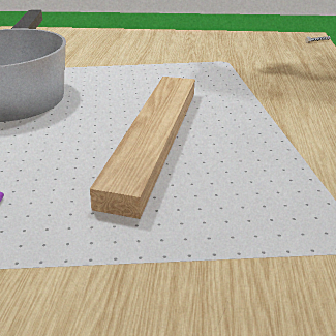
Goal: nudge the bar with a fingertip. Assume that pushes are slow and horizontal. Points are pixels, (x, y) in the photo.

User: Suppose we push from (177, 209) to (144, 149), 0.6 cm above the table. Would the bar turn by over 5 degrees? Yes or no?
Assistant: Yes
